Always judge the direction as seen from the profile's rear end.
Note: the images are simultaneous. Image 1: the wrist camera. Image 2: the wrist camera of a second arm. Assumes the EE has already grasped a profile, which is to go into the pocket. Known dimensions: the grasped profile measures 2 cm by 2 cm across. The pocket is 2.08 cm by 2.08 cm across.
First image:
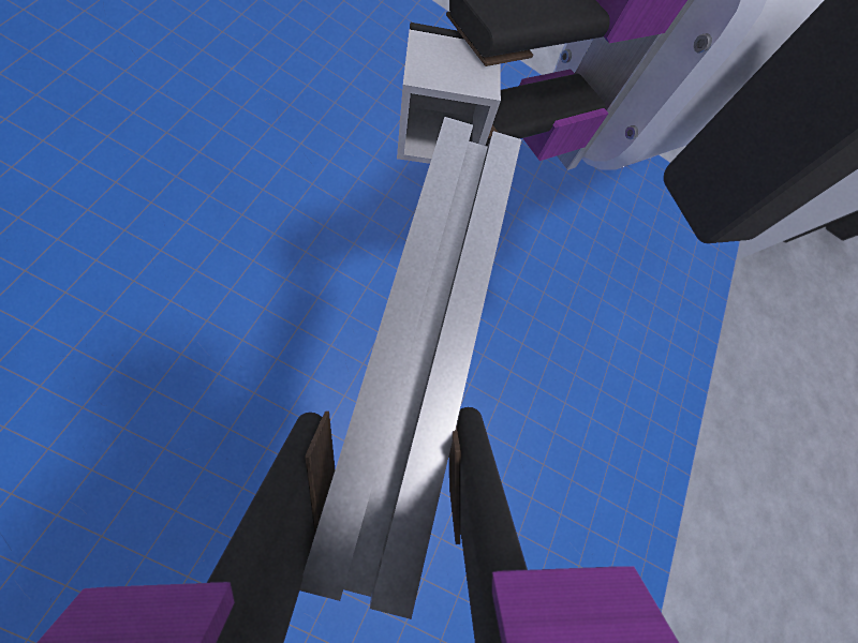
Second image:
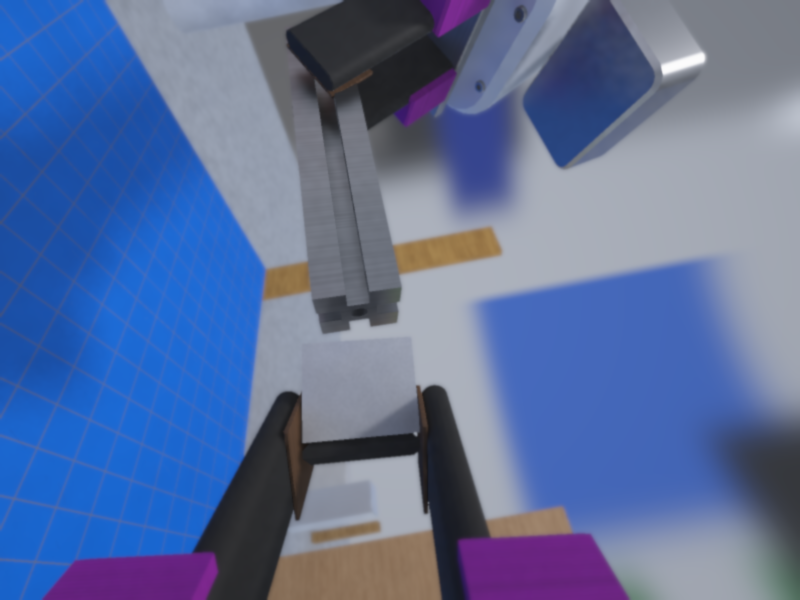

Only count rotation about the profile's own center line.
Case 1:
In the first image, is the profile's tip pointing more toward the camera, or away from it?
Away
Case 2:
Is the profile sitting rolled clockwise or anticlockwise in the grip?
Clockwise
